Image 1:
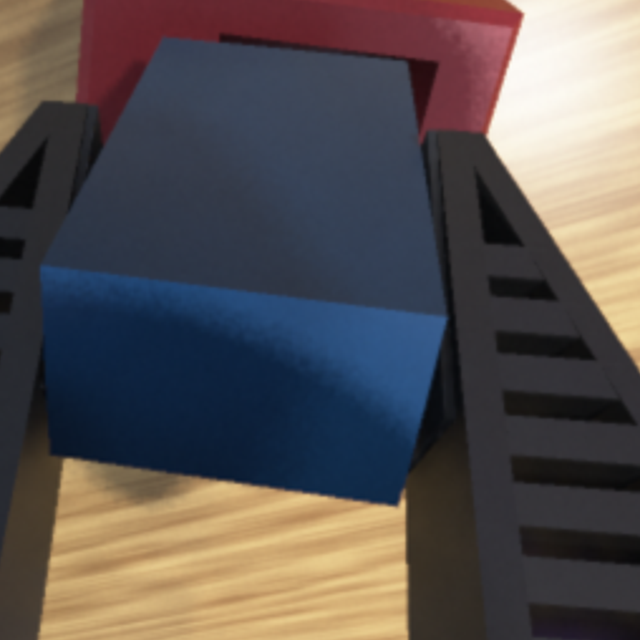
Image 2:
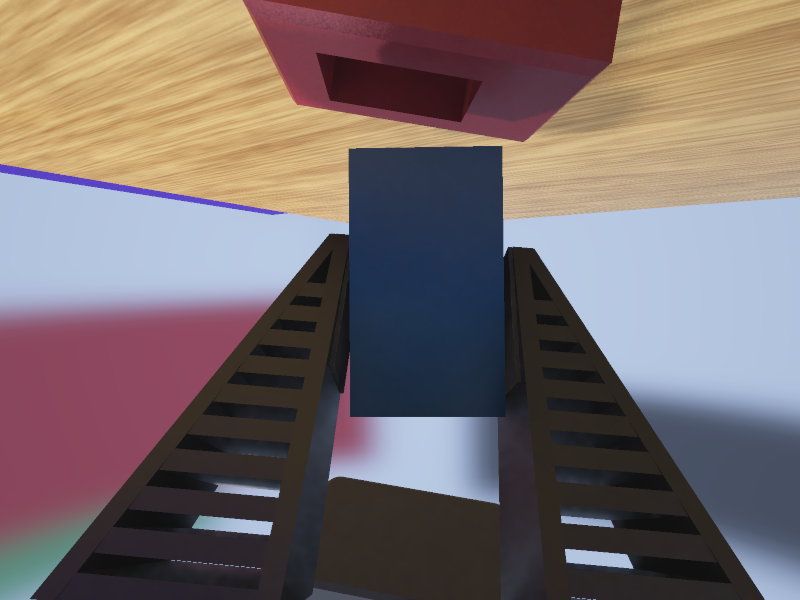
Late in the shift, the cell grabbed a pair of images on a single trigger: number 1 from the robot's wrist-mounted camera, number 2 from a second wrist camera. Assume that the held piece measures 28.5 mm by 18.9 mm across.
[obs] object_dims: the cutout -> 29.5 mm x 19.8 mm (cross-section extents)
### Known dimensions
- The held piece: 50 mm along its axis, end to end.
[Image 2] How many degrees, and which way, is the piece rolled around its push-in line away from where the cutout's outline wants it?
4° counterclockwise.
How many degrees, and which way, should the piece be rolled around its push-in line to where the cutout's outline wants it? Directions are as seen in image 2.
4° clockwise.
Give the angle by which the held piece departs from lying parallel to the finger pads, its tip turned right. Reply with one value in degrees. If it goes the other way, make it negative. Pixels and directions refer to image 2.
-5
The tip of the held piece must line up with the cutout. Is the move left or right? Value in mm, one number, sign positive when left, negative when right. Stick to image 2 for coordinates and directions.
7.2
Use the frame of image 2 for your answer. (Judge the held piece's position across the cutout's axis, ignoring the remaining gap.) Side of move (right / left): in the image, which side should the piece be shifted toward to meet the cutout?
Left
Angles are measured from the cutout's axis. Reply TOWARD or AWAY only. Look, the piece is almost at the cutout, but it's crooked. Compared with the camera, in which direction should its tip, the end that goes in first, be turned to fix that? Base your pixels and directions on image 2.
TOWARD
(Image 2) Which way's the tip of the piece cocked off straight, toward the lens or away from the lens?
Away
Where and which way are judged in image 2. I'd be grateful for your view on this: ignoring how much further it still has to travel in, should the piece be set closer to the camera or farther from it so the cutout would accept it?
closer
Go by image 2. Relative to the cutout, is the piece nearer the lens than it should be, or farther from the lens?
Farther
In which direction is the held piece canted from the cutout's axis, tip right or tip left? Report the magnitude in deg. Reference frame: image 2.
left, 9°
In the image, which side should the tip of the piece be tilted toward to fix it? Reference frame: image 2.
Right
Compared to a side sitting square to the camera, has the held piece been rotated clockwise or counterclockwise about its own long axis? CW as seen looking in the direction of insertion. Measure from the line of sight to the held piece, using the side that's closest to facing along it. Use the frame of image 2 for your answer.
clockwise
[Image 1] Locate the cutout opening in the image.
[315, 118]
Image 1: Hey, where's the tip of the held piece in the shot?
[275, 123]
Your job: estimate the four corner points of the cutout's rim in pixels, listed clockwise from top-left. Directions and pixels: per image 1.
[219, 33], [439, 61], [403, 195], [199, 171]
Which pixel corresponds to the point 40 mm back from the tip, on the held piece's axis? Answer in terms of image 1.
[242, 315]
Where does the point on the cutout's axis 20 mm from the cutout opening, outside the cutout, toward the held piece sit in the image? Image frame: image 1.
[338, 178]
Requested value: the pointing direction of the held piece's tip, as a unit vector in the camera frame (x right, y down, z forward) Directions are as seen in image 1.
[0.15, -0.52, 0.84]
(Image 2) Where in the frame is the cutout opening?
[397, 91]
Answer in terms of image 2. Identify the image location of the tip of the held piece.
[423, 164]
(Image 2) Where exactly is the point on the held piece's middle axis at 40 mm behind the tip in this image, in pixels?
[425, 356]
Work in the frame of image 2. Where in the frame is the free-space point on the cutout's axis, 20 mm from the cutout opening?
[383, 193]
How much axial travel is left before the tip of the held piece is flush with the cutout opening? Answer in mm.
12.4 mm
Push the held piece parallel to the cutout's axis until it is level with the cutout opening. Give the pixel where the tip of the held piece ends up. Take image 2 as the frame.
[432, 104]
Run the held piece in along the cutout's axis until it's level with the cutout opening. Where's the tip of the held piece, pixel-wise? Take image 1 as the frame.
[267, 90]
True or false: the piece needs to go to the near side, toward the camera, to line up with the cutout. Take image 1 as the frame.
False
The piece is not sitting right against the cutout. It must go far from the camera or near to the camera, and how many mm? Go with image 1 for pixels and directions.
Far from the camera, by 6.0 mm.
